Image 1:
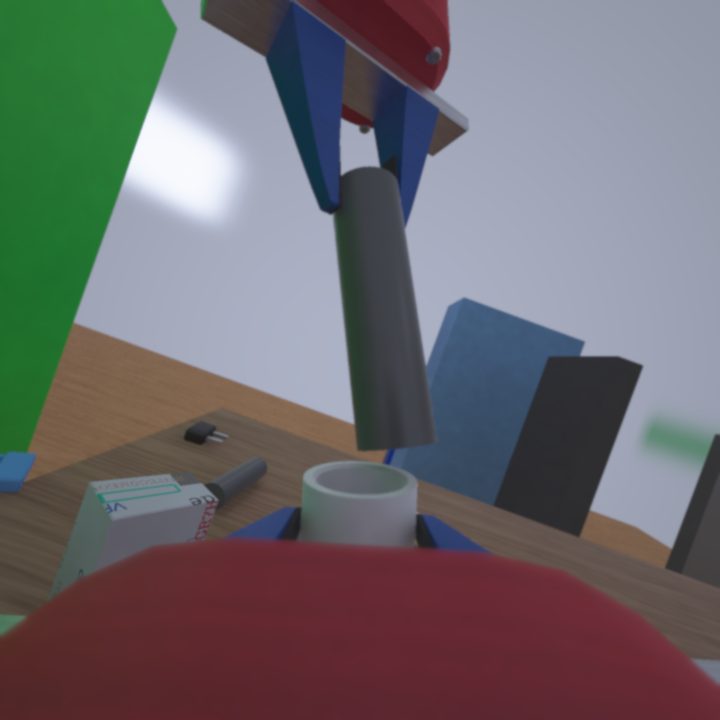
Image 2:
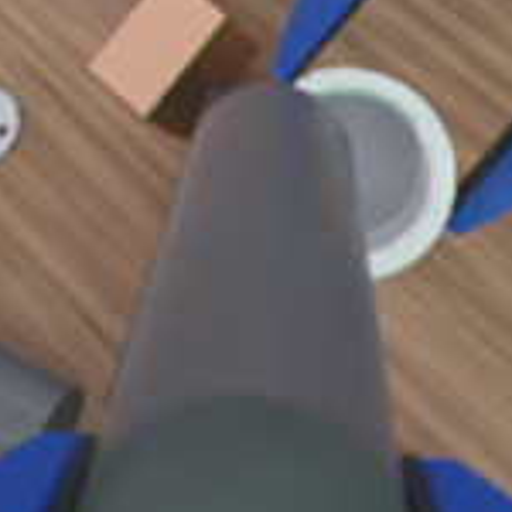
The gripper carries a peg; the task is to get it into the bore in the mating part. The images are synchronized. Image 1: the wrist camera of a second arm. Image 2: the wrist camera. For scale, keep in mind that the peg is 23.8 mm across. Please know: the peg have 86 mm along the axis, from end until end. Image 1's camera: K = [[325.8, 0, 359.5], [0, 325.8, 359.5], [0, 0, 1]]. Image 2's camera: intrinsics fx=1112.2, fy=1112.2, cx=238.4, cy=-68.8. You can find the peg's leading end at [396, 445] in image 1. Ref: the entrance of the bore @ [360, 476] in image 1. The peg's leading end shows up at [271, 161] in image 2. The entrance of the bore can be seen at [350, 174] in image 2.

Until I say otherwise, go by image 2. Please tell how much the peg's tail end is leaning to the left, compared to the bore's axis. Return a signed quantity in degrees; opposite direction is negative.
-1

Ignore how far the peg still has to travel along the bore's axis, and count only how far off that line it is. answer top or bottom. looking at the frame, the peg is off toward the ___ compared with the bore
top

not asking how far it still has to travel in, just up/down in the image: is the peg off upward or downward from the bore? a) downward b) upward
b

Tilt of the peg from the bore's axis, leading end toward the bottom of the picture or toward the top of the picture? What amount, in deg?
up, 13°

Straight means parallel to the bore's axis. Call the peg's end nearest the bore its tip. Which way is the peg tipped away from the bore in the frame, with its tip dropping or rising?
rising
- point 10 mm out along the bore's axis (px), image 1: [362, 440]
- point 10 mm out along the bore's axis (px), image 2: [352, 181]
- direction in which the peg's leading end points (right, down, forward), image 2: [0.05, -0.11, 0.99]
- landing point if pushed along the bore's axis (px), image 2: [273, 157]
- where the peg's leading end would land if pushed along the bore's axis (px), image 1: [395, 472]
